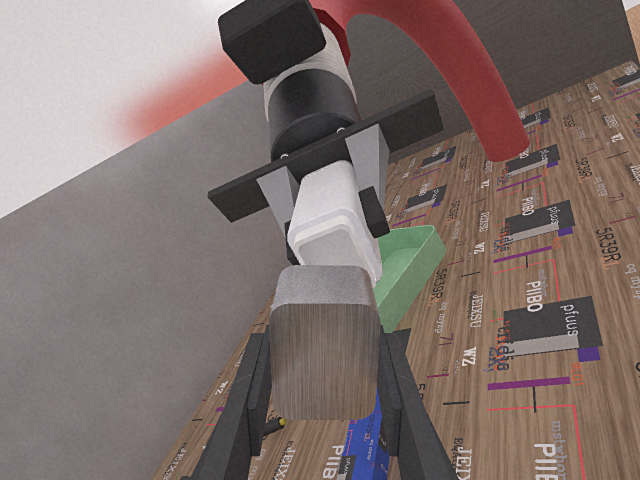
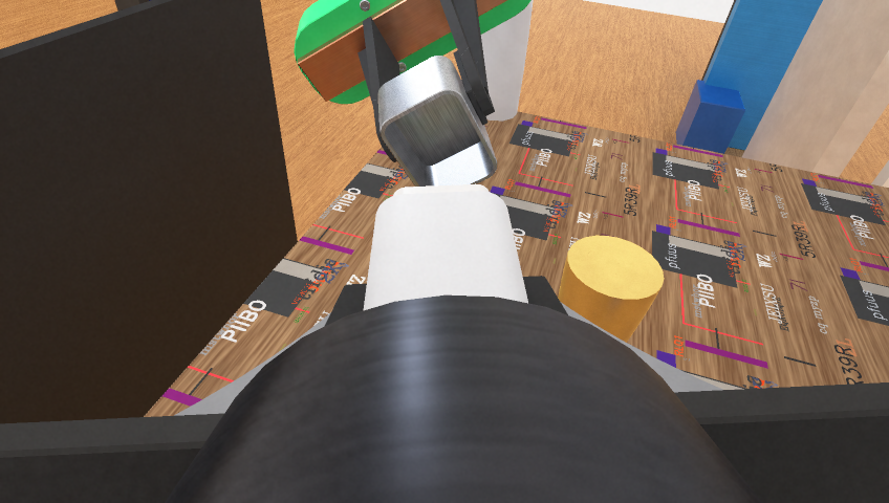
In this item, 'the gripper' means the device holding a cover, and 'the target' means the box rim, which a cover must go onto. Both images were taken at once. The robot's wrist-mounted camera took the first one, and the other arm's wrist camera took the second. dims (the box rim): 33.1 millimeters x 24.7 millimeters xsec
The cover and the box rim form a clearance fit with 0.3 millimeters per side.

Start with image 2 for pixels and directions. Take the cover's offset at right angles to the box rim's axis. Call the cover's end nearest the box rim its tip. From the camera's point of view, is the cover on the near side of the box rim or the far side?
The near side.
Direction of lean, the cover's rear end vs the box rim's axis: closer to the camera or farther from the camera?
Closer
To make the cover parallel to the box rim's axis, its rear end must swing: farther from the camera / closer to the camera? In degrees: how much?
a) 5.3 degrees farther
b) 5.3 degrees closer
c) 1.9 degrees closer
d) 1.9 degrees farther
a
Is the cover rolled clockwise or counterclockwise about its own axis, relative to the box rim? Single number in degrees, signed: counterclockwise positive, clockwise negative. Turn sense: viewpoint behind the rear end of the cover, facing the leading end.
-25.4
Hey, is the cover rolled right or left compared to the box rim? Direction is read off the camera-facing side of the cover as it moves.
Left
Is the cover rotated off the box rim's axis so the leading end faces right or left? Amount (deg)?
Right, 5.0 degrees
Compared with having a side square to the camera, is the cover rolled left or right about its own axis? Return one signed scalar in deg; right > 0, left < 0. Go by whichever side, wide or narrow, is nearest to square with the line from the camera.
-17.0
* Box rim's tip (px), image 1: (335, 266)
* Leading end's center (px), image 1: (324, 317)
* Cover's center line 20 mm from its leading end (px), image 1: (324, 355)
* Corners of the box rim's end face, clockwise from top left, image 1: (289, 244), (346, 221), (379, 287), (325, 306)
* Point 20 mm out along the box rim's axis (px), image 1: (334, 294)
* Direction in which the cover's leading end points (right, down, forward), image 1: [0.00, -0.34, 0.94]
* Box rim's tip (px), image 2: (443, 238)
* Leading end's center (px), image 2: (441, 150)
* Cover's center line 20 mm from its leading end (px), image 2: (434, 119)
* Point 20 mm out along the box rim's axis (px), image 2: (441, 198)
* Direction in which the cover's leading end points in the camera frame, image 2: [0.13, 0.70, -0.71]
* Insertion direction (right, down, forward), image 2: [0.04, 0.64, -0.77]
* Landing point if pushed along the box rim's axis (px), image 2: (445, 222)
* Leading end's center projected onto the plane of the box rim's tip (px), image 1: (328, 256)
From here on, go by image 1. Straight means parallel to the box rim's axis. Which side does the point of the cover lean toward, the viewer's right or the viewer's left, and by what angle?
The viewer's left, 2.1°
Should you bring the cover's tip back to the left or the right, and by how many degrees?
The right, 2.1°
